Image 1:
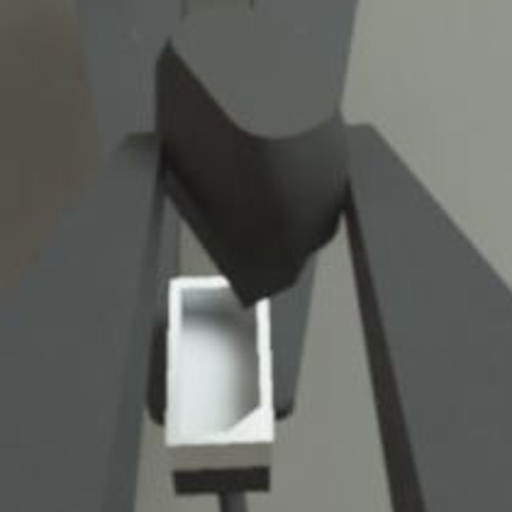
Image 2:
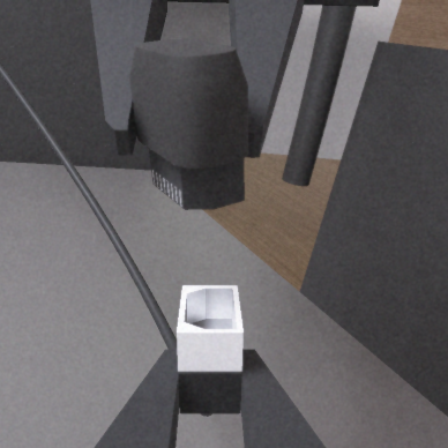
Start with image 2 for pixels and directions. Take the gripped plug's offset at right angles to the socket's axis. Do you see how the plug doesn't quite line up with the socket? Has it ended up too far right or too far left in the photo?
It's ended up too far left.

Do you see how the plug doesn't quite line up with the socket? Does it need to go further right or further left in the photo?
It needs to go further right.

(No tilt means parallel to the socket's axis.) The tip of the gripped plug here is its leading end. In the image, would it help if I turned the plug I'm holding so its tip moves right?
No

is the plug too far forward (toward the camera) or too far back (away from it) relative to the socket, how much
too far forward, 3.7 mm

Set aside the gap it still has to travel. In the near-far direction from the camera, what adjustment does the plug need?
Move it farther from the camera.

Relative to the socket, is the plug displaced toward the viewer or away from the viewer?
Toward the viewer

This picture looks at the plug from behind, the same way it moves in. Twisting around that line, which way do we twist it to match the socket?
Clockwise.

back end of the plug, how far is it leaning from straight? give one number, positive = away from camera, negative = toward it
-10°
